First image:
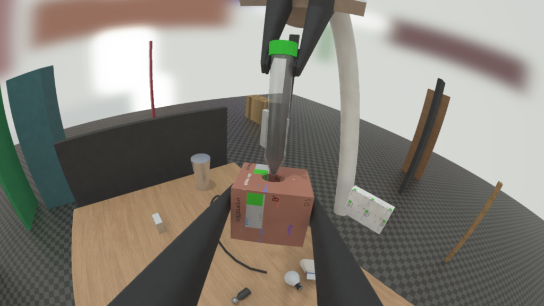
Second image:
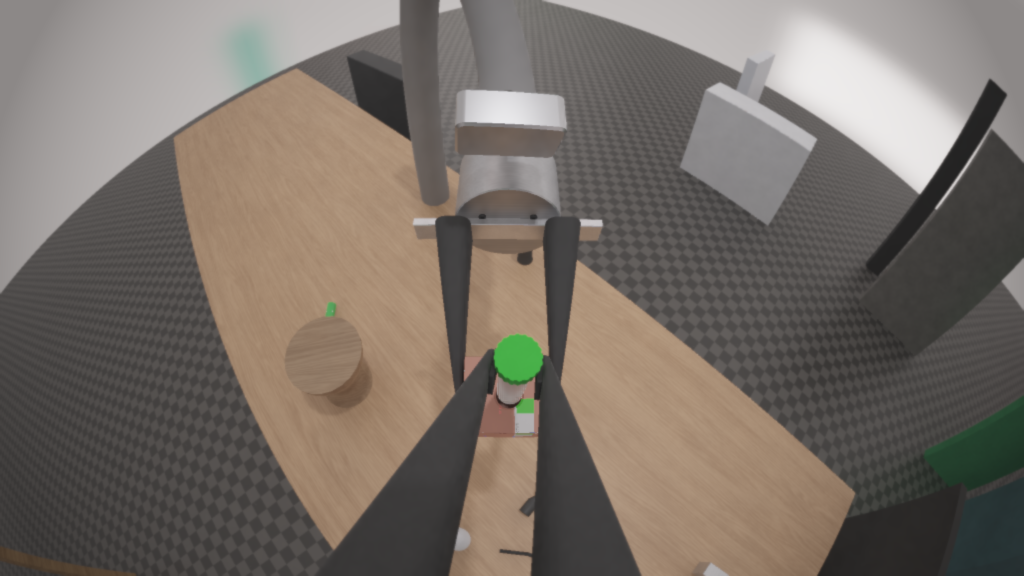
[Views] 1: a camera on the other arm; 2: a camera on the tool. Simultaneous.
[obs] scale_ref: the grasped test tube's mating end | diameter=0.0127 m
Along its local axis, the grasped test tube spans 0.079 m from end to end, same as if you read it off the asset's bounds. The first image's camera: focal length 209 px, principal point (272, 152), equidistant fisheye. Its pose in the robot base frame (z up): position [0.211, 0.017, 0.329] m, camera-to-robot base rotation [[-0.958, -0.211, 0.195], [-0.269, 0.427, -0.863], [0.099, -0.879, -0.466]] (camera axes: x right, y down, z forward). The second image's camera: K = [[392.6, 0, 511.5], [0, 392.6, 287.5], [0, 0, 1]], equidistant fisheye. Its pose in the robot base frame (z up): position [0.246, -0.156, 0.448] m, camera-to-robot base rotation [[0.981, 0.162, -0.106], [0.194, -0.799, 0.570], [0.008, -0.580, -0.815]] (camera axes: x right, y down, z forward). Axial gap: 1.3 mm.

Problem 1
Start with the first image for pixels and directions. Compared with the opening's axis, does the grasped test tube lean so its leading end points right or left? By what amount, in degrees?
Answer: 2° right

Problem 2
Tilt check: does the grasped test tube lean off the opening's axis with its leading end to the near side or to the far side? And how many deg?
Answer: 1° to the near side

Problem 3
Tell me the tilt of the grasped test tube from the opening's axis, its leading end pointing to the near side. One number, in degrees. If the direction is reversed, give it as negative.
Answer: 1
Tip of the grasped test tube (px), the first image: (273, 174)
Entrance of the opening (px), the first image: (273, 176)
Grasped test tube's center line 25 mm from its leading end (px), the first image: (276, 135)
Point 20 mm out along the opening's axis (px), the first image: (276, 145)
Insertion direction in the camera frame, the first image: [-0.10, 0.95, 0.30]
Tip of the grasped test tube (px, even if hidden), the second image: (508, 395)
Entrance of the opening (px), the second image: (508, 395)
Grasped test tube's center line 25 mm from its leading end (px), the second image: (511, 386)
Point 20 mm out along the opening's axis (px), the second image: (509, 388)
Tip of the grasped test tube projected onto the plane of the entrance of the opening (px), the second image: (508, 395)
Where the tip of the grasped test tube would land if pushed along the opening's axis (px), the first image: (273, 176)
